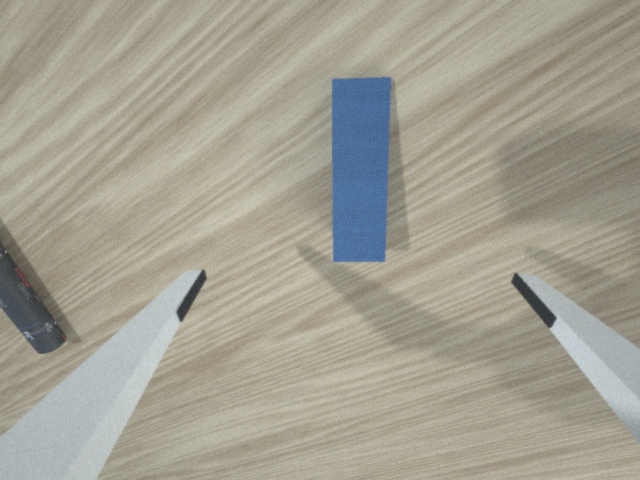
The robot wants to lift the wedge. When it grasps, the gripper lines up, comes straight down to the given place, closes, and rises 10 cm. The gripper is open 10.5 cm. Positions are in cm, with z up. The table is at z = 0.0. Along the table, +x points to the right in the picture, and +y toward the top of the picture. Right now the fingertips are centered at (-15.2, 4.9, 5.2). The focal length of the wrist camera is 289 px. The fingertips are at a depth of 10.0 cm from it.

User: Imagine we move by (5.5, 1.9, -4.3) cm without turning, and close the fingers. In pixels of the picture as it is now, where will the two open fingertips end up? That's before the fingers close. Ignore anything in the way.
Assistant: (357, 181) and (604, 181)

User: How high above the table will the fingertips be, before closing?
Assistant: 0.9 cm

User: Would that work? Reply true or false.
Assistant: false
